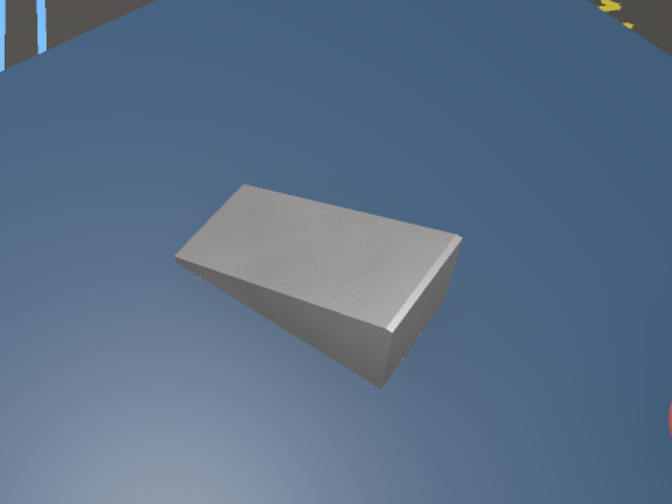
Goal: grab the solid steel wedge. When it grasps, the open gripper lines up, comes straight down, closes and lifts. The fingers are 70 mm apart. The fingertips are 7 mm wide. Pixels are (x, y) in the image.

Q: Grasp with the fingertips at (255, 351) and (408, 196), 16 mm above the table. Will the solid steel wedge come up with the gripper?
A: Yes.
